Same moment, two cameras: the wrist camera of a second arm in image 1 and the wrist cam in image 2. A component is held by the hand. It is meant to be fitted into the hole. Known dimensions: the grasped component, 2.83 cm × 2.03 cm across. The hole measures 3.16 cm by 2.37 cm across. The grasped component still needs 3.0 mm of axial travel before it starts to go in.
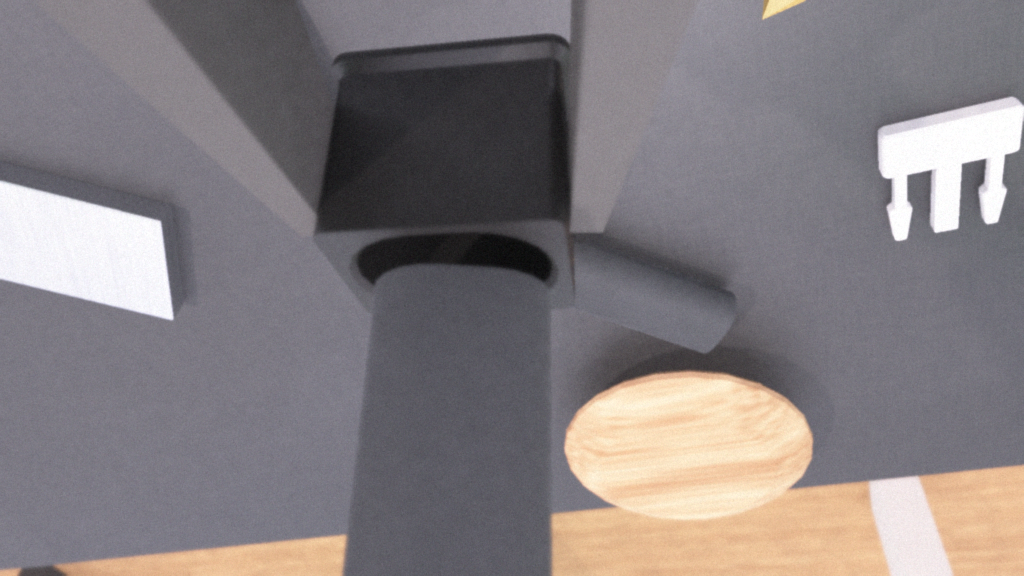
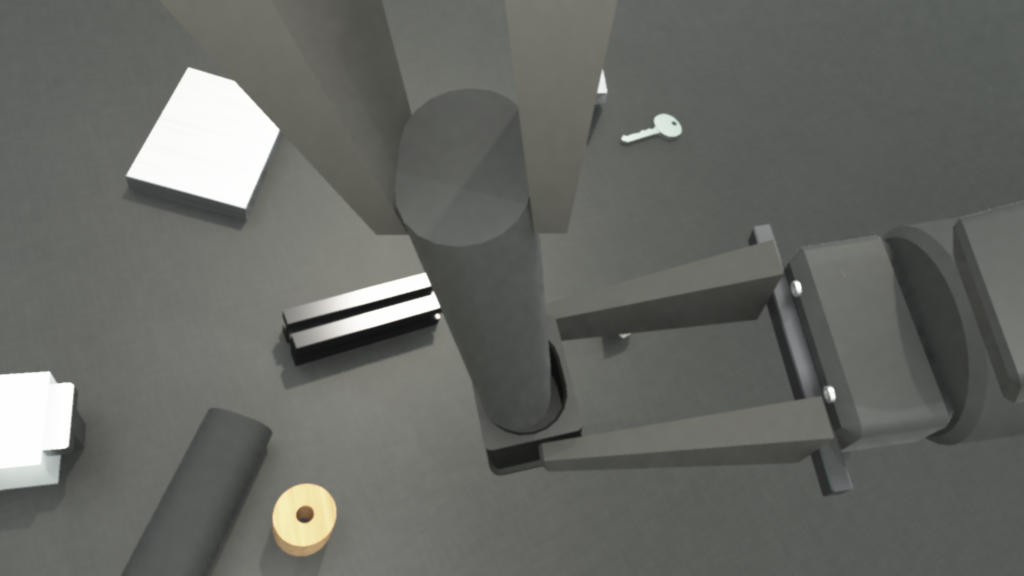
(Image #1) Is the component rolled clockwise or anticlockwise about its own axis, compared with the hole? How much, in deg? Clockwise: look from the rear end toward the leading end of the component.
14° clockwise
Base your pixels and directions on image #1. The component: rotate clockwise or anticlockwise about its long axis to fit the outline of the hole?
anticlockwise
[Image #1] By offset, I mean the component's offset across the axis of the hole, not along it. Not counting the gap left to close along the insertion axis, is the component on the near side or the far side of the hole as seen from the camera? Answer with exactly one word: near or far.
far
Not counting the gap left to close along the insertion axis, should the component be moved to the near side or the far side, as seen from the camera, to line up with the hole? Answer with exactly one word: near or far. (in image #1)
near
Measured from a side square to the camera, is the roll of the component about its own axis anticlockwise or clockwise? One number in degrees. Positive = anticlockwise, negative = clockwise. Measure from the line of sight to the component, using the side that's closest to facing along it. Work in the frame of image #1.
-1
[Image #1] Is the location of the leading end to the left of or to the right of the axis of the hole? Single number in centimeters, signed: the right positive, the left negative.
0.17
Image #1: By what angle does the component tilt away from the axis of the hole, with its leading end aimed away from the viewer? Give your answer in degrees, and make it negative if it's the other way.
-1
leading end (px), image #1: (463, 295)
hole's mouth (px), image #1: (454, 274)
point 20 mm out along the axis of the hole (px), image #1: (446, 394)
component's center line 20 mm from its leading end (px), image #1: (457, 417)
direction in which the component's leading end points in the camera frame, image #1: [0.02, -0.90, 0.44]
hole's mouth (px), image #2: (521, 380)
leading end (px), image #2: (516, 382)
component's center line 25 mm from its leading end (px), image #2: (509, 355)
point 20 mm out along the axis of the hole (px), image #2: (517, 358)
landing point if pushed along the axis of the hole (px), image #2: (516, 385)
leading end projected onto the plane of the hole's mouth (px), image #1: (464, 279)
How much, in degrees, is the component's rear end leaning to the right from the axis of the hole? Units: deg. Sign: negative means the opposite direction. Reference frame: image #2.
-1
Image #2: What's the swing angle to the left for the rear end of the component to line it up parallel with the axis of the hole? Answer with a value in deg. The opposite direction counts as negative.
-1
